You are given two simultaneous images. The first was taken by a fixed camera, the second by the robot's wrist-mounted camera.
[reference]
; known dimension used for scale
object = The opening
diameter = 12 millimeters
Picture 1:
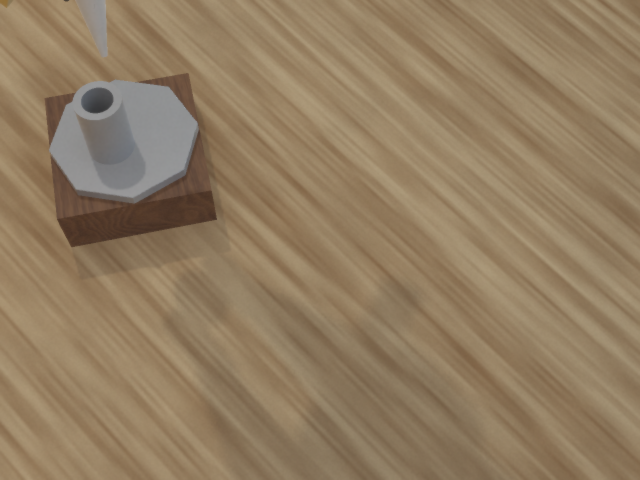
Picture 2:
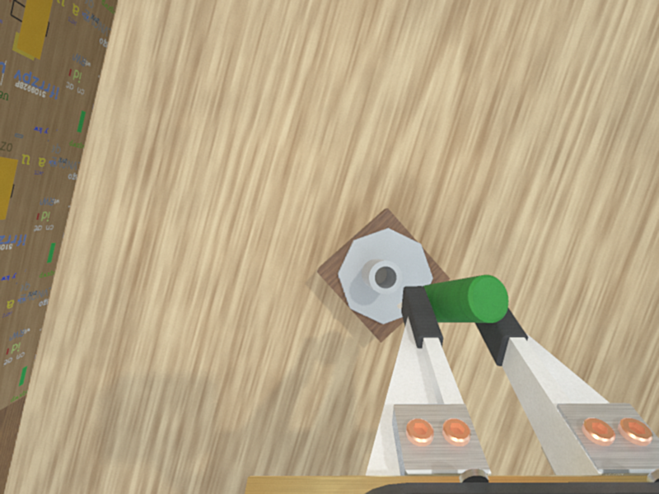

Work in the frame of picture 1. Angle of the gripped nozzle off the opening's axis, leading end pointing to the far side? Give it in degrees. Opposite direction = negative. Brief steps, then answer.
If it were straight, the gripped nozzle would be seen about 42° from end-on
It's seen about 59° from end-on
Its rear end leans 59 - 42 = 17° to the far side, so its leading end points to the near side
Answer: -17
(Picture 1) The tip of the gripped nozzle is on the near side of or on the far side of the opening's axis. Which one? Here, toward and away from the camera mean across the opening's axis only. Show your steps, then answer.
Picture 1: leading end at (104, 55), opening at (97, 100)
Picture 2: leading end at (399, 306), opening at (385, 277)
Let g be the gap along the axis, d the offset away from picture 1's camera, and s the offset to the right in picture 1
s ≈ 6.9 mm
In picture 1 it looks 13.7 mm out along the axis: 0.64 g + 0.77 d - 0.01 s = 13.7
In picture 2 it looks 9.9 mm across the axis (down is positive): -0.94 d + 0.34 s = 9.9
Solving: g = 31.2 mm, d = -8.0 mm
Answer: Near side
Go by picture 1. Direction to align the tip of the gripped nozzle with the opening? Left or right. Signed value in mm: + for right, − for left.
-6.9
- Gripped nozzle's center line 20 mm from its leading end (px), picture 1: (91, 3)
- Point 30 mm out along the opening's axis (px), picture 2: (399, 282)
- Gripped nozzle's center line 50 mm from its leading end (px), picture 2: (466, 300)
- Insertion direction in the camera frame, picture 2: [-0.06, 0.00, 1.00]
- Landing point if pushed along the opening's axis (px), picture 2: (385, 297)
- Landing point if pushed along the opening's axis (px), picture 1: (120, 111)
